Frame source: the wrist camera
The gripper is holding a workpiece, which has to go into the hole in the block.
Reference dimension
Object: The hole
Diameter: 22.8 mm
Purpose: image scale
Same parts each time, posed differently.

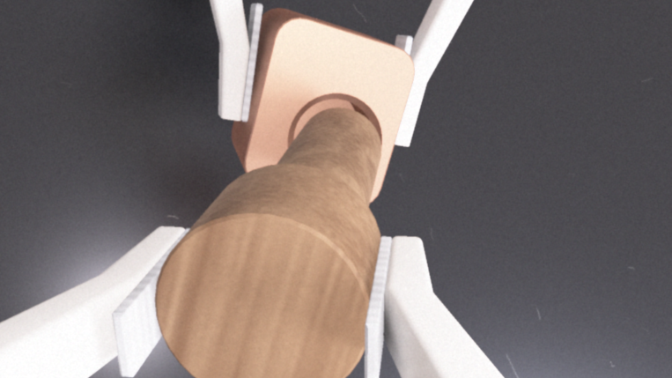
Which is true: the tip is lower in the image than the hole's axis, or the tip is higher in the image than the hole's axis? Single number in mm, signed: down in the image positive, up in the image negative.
0.1
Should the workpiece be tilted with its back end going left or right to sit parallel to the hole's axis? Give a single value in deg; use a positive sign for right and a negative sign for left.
20
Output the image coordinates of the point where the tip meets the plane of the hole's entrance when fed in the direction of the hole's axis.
(335, 141)
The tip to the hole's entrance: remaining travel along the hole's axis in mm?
6.0 mm

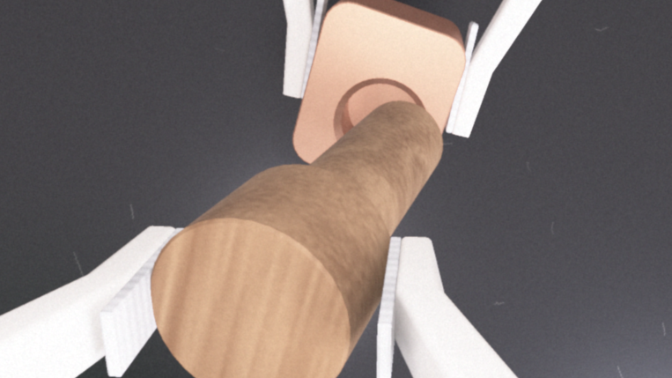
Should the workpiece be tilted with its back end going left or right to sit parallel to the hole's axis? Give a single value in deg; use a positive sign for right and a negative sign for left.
11
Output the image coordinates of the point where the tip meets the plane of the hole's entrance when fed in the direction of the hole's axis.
(404, 129)
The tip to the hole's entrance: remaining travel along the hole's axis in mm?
11.2 mm
